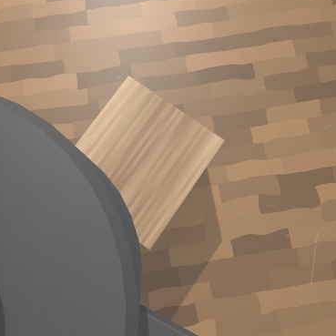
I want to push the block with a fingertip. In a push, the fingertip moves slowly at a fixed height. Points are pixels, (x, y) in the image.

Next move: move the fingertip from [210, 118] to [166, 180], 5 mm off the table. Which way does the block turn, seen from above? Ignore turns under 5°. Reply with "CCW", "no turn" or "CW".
CW
